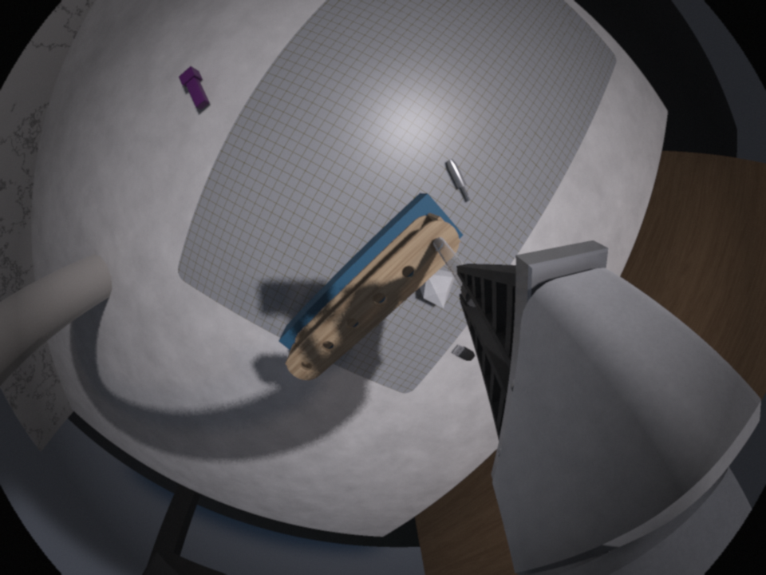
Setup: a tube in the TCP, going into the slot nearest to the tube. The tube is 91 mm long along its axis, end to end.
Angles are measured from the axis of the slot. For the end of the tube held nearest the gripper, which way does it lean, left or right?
left

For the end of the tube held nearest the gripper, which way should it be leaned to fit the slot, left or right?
right

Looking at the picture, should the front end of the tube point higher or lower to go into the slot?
lower

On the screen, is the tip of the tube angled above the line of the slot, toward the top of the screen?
Yes

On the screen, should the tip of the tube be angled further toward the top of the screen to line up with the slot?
No

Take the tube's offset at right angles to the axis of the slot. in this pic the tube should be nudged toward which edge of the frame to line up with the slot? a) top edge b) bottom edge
b
